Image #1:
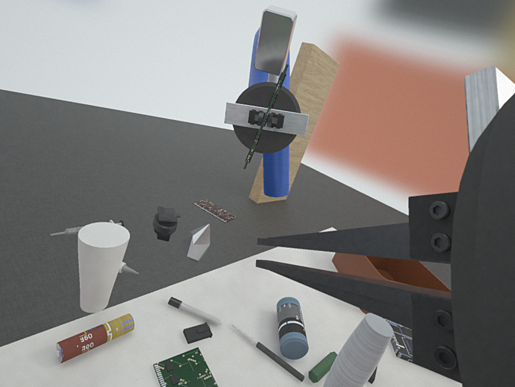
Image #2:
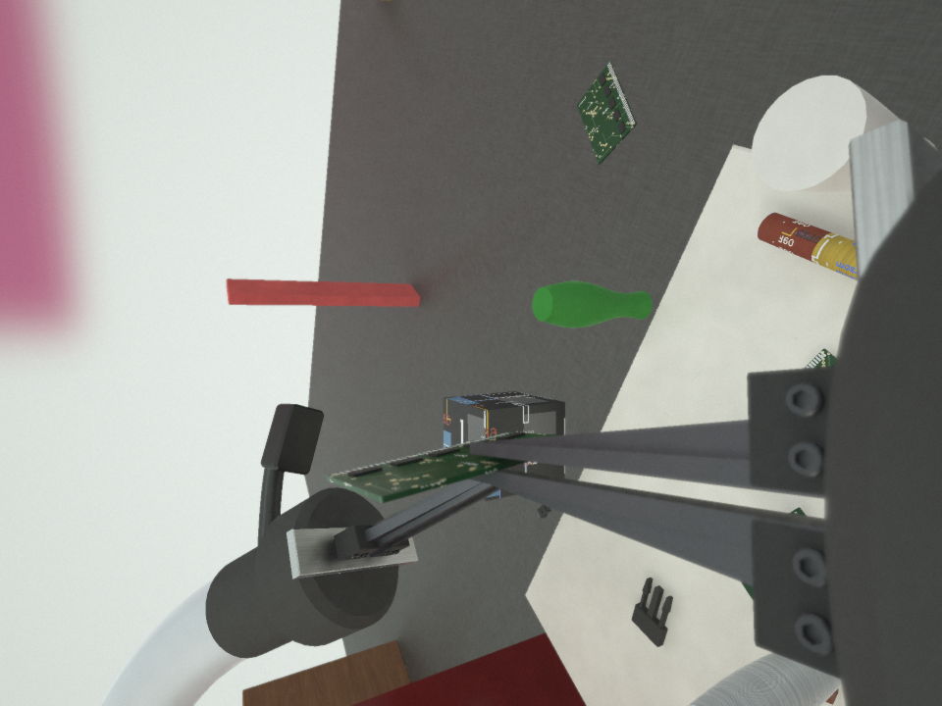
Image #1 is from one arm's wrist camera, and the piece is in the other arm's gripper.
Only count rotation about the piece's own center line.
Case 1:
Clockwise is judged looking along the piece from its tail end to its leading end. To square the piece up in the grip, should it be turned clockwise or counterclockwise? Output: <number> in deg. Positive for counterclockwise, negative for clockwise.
-14

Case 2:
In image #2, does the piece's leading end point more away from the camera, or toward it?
Away

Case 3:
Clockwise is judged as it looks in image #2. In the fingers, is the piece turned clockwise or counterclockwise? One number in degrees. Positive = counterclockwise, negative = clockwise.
14

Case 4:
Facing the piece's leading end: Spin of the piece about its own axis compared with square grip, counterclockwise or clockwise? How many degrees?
14° clockwise
